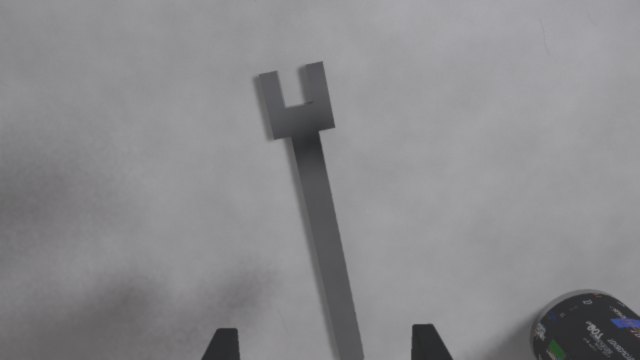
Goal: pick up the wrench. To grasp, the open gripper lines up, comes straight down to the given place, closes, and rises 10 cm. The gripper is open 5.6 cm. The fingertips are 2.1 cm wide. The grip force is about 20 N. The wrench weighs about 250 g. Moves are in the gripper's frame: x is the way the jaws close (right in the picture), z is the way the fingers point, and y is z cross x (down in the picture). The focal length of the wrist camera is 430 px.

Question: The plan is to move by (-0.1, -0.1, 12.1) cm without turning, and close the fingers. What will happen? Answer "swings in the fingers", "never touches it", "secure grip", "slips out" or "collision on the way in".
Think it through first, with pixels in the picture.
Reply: Open fingertips: (273, 220) and (367, 217)
Their height above the table: 0.6 cm
Way in: clear.
The fingers overlap it by 0.3 cm from their tips.
Width at the pads: 1.8 cm
Once gripped, the pads press on it head-on.
Weight: about 250 g
Center of mass: (322, 213), 0.3 cm horizontally from the middle of where it's gripped
The pads can hold that.
Answer: secure grip

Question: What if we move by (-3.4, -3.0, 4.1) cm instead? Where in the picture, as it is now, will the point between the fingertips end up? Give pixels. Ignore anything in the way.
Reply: (238, 224)
